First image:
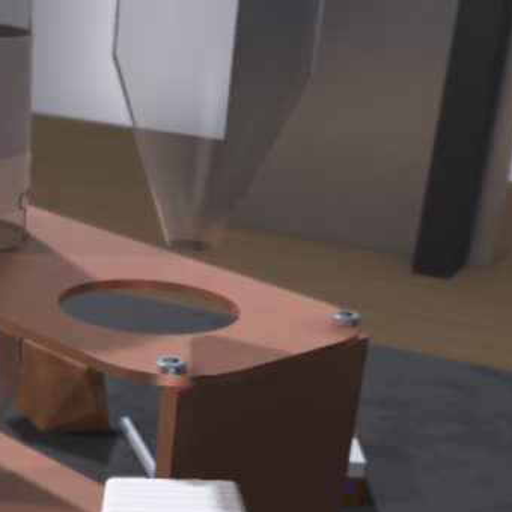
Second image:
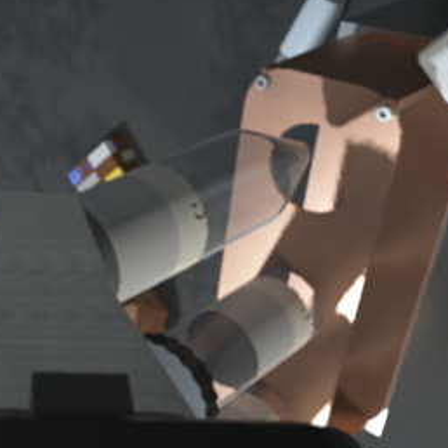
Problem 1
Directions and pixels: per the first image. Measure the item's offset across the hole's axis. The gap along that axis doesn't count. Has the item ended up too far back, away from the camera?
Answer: No

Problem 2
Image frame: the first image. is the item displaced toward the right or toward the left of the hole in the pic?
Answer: toward the right

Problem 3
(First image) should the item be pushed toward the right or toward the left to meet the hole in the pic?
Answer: toward the left
